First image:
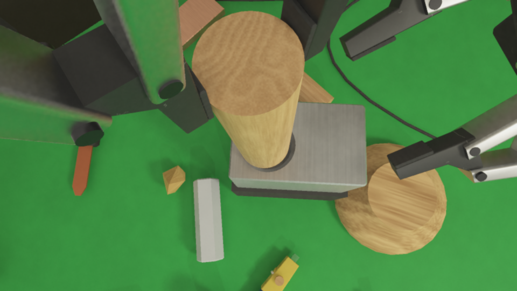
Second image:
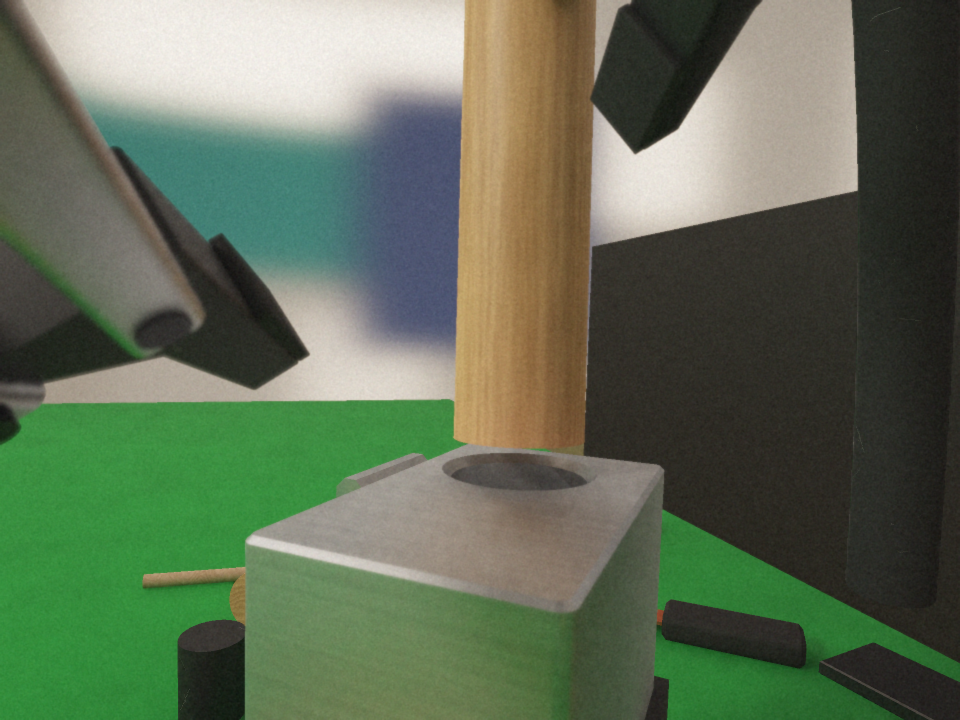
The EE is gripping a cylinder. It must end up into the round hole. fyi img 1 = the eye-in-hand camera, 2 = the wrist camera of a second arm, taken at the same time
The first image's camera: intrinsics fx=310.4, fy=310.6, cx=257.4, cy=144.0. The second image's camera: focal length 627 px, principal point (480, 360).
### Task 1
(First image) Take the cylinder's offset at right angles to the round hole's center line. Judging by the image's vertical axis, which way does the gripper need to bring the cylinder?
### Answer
Up
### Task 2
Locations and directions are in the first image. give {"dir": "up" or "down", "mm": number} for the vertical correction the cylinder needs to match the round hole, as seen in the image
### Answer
{"dir": "up", "mm": 0.9}
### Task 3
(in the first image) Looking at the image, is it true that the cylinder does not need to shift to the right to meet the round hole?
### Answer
No
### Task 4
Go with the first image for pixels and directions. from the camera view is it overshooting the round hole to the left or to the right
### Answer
to the left
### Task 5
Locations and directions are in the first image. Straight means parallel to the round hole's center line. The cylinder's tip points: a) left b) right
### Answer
b
